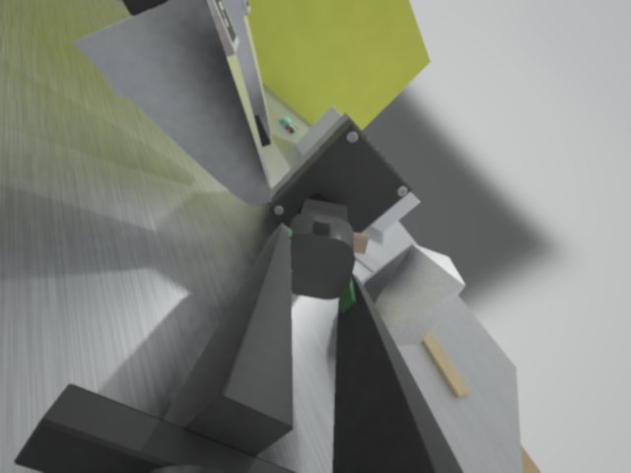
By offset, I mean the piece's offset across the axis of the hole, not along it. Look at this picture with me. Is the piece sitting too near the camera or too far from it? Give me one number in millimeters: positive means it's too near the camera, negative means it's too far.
+3.5 mm
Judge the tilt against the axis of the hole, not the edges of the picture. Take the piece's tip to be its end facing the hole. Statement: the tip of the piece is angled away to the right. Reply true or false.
true
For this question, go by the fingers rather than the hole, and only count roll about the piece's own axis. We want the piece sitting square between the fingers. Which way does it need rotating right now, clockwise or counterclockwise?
It needs rotating clockwise, by 31°.
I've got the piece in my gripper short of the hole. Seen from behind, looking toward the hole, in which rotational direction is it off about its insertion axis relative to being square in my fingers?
Counter-clockwise
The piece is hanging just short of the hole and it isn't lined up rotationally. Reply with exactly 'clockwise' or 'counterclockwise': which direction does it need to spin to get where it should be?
clockwise
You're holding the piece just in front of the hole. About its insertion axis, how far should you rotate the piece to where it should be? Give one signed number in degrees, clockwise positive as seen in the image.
+36°
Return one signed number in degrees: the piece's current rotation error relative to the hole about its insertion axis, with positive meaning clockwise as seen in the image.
-36
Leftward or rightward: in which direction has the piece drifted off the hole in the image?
Rightward
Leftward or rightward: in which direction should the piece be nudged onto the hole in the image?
Leftward
